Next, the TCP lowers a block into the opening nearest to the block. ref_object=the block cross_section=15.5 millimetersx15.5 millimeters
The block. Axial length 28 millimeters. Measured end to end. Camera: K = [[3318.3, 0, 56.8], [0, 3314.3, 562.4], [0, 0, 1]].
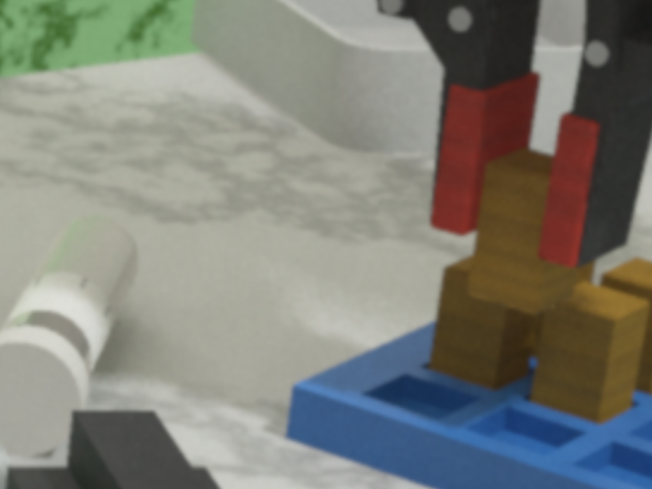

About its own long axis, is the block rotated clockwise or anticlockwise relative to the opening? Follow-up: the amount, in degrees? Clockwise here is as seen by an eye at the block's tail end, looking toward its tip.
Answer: 1° anticlockwise

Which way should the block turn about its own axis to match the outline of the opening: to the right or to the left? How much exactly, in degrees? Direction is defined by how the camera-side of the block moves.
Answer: 1° left

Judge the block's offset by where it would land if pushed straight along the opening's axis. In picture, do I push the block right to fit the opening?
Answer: Yes

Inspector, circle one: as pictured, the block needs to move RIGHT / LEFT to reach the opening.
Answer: Right

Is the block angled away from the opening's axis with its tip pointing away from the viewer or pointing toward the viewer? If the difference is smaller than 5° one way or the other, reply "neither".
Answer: neither
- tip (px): (519, 297)
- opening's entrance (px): (525, 430)
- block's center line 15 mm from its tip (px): (531, 224)
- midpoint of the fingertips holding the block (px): (528, 234)
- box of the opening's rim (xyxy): [463, 406, 587, 455]
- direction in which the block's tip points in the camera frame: [-0.09, 0.91, 0.40]
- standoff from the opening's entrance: 27.1 mm
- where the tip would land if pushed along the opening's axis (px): (498, 424)
